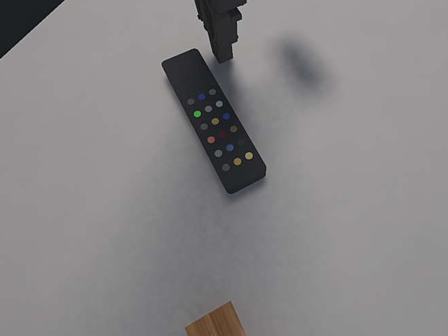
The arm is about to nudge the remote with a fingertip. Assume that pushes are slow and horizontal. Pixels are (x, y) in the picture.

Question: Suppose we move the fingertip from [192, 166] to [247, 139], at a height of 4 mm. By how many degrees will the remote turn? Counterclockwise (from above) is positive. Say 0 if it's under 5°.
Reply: 32
